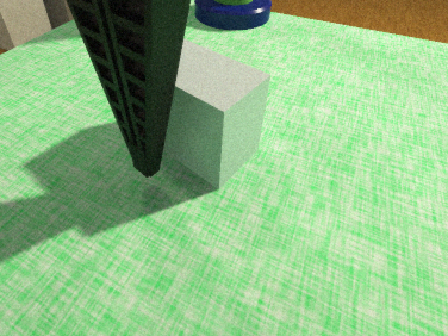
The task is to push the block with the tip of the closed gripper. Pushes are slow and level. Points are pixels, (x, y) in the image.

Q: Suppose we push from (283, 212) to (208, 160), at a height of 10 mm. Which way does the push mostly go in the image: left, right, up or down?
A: left

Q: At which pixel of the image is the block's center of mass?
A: (198, 108)

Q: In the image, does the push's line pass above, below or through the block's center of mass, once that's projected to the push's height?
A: Below it

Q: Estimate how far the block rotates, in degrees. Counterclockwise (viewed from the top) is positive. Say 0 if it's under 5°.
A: -14
